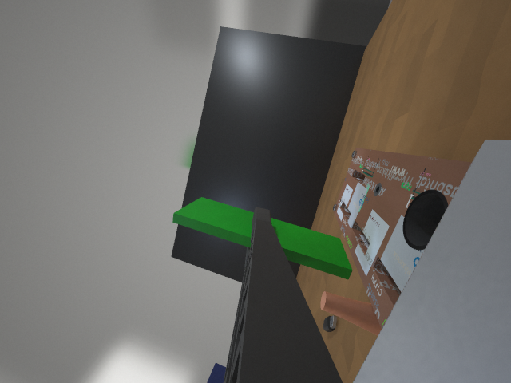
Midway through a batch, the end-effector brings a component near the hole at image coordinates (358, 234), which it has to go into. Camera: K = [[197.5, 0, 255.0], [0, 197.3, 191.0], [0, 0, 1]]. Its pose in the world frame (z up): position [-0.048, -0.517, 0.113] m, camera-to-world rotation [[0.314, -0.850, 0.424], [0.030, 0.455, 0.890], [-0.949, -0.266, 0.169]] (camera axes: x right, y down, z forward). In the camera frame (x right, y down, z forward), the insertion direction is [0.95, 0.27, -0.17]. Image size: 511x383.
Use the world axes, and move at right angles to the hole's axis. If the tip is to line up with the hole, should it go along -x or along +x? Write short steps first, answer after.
Move down in the image ≈ -14.0 mm, along [-0.95, 0.32, 0.00]
Move farther from the camera ≈ 5.5 mm, along [0.32, 0.95, 0.00]
x: -14.0 × -0.95 + 5.5 × 0.32 = 15.1 mm
So: +x
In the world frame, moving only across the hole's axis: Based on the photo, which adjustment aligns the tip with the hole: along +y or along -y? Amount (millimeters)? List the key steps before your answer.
Move down in the image ≈ -14.0 mm, along [-0.95, 0.32, 0.00]
Move farther from the camera ≈ 5.5 mm, along [0.32, 0.95, 0.00]
y: -14.0 × 0.32 + 5.5 × 0.95 = 0.7 mm
So: +y, 0.7 mm
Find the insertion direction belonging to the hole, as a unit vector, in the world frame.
[0.00, 0.00, -1.00]
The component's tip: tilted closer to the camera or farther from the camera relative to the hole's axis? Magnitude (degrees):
Farther, 1 deg
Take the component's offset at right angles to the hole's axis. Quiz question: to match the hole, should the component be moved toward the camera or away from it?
Away from it
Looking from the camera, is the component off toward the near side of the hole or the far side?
Near side
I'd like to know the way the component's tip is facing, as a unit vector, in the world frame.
[0.01, 0.02, -1.00]
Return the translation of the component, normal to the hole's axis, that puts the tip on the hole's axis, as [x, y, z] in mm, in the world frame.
[15.0, 0.8, 0.0]
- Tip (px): (343, 256)
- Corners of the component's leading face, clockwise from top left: (340, 238), (352, 270), (348, 279), (337, 246)
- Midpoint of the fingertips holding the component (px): (258, 225)
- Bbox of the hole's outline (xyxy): [350, 219, 369, 254]
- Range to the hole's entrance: 13.0 cm
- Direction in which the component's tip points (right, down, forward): [0.95, 0.27, -0.15]
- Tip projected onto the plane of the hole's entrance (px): (357, 260)
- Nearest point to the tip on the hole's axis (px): (346, 231)
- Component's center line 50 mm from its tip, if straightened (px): (256, 229)
